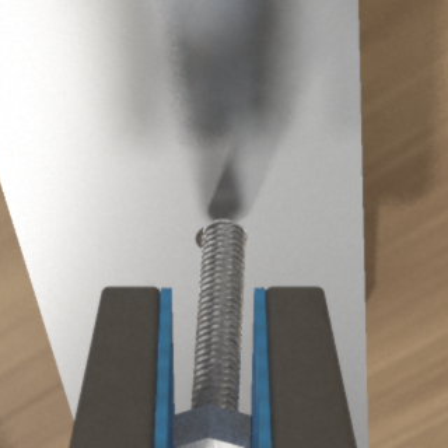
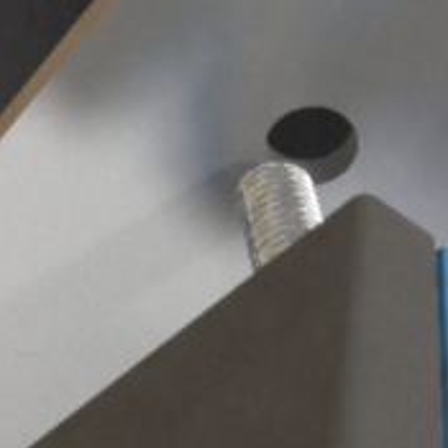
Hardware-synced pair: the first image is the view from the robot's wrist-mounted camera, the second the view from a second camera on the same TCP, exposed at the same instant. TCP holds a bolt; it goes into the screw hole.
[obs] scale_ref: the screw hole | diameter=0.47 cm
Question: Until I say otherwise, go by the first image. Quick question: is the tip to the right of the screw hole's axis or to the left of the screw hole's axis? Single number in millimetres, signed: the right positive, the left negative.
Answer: 0
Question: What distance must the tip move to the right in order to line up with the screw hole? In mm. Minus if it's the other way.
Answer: 0
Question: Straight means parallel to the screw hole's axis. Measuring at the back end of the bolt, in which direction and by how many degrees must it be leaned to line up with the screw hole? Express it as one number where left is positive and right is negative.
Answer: -5°
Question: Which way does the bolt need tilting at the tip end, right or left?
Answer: Left
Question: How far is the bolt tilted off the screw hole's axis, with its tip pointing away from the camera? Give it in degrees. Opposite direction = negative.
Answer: -1
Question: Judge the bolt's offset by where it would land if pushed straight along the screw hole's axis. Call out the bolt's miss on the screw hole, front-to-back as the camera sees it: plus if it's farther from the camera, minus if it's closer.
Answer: -3 mm
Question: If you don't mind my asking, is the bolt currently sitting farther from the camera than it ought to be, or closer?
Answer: closer
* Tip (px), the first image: x=224, y=231
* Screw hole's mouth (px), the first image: x=221, y=238
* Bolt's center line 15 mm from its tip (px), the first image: x=216, y=380
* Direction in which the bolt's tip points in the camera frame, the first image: [0.05, -0.73, 0.68]
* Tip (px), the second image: x=274, y=192
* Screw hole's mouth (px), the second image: x=311, y=146
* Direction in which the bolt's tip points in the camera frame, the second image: [-0.18, -0.47, 0.86]
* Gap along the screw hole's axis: 1 mm
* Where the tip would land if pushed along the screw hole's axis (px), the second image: x=272, y=178
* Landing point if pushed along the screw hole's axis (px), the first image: x=224, y=220
